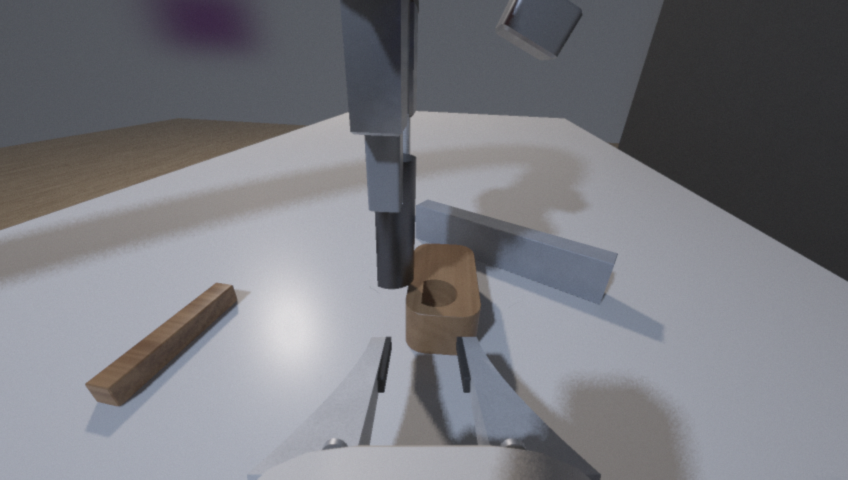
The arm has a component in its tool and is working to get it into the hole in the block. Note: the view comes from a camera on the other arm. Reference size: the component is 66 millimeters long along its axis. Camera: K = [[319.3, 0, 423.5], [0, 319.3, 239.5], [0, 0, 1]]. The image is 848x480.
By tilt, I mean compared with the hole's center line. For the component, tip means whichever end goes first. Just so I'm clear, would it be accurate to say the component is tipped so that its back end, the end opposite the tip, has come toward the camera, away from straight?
No
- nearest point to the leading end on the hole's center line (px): (435, 282)
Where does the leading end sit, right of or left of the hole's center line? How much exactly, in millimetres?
23.9 mm left
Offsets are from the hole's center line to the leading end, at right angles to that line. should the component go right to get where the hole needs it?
yes
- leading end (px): (392, 277)
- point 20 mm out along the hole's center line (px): (437, 262)
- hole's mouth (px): (435, 292)
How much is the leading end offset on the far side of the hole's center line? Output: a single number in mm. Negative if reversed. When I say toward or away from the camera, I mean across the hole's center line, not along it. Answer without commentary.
4.2
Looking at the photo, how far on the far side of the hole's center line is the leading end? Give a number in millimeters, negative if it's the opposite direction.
4.2
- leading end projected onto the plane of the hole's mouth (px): (392, 287)
